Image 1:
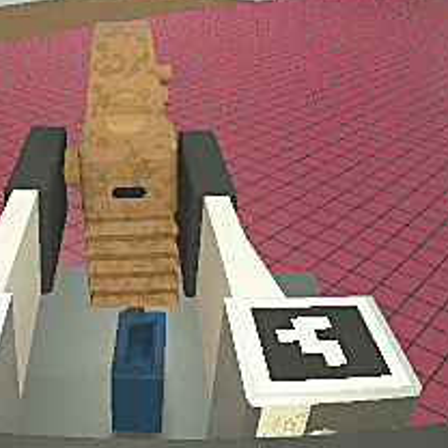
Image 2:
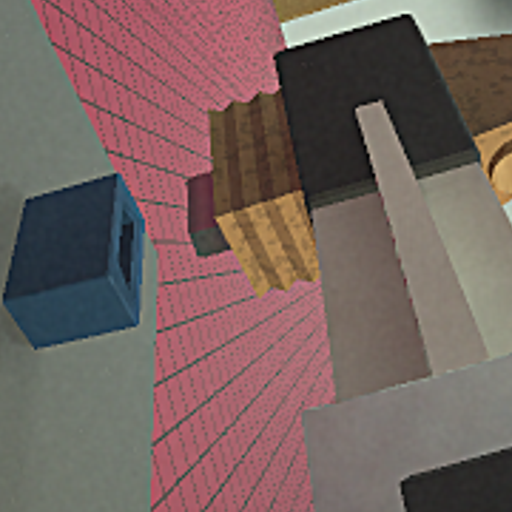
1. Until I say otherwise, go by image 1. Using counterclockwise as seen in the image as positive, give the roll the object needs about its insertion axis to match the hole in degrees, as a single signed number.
-4
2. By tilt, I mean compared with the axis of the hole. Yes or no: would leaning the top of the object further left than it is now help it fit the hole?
no
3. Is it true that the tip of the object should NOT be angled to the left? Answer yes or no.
no
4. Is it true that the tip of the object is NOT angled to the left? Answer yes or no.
yes
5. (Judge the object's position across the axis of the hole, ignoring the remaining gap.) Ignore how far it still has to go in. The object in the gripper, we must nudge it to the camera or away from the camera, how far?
To the camera, 1.7 mm.
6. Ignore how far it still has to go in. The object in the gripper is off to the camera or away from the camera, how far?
Away from the camera, 1.7 mm.
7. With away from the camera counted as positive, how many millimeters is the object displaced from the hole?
1.7 mm
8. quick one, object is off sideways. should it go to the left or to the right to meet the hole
to the right
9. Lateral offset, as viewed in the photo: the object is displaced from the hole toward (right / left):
Left
